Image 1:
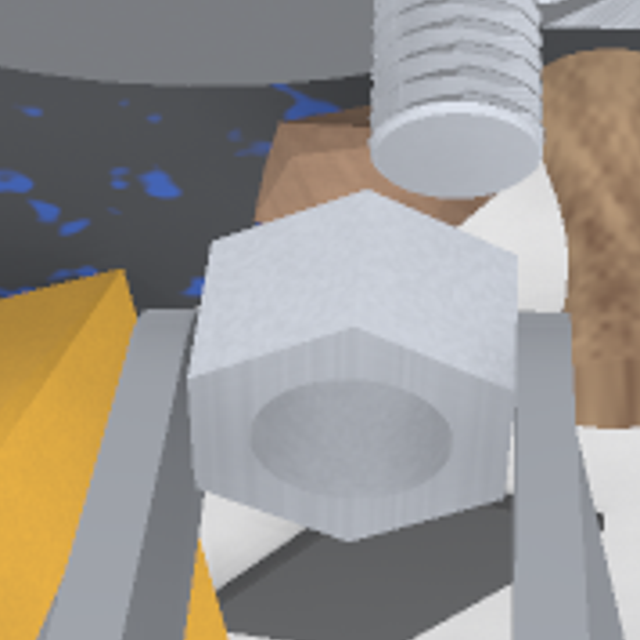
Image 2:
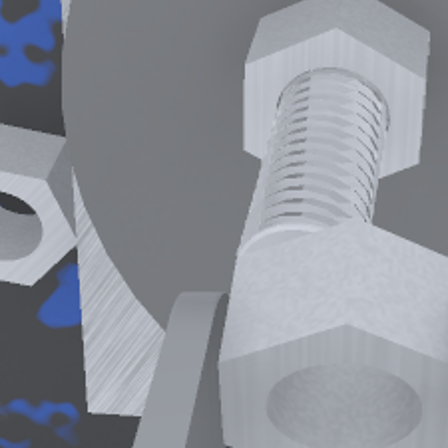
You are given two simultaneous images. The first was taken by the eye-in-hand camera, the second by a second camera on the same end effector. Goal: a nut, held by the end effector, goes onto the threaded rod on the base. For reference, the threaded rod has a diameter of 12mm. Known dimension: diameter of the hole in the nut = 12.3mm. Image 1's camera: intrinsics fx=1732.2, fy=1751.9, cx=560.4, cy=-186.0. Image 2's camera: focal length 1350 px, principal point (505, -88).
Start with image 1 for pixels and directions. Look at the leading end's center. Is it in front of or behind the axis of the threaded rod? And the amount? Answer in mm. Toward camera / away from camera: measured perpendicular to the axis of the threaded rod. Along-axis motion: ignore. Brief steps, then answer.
Image 1: leading end at (364, 300), threaded rod at (457, 157)
Image 2: leading end at (354, 301), threaded rod at (297, 277)
Let g be the gap along the axis, d the offset away from image 1's camera, and s the offset to the right in image 1
s ≈ -5.9 mm
In image 1 it looks 9.0 mm out along the axis: 0.86 g + 0.51 d + 0.01 s = 9.0
In image 2 it looks 1.1 mm out along the axis: 0.67 g - 0.73 d + 0.12 s = 1.1
Solving: g = 7.8 mm, d = 4.7 mm
Answer: 4.7 mm behind
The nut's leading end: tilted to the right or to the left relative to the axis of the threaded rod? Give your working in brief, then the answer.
Leading end at (364, 300)
10 mm back along its center line: (351, 438)
If it were straight, that would be at (358, 454)
The difference has a component of 6.2 px to the left
At about 16.51 px/mm, that's 6.2 / 16.51 = 0.4 mm
Its rear end leans asin(0.4 / 10) = 2° that way, so its leading end points to the right
Answer: Right
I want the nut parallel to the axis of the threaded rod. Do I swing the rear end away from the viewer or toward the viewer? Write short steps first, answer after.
If it were straight, the nut would be seen about 64° from end-on
It's seen about 53° from end-on
Its rear end leans 64 - 53 = 11° toward the viewer, so its leading end points away from the viewer
Answer: Away
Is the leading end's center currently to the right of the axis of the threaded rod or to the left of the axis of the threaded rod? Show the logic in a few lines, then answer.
Leading end at (364, 300), threaded rod at (457, 157)
Gap along the axis ≈ 7.8 mm
Pushed straight on, it lands at (368, 192)
Its miss has a component of 88.1 px to the left
Scale that way ≈ 14.92 px/mm
Offset = 88.1 / 14.92 = 5.9 mm
Answer: Left
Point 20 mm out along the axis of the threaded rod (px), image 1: (456, 459)
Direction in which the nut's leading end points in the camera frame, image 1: [-0.01, -0.61, 0.80]
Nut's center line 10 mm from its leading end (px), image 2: (344, 407)
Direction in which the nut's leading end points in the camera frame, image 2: [-0.01, -0.61, 0.80]
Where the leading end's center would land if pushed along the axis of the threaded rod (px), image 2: (363, 241)
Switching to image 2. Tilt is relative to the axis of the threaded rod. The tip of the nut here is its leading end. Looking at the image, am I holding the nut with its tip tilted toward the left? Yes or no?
Yes
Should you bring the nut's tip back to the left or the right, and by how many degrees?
The right, 4°
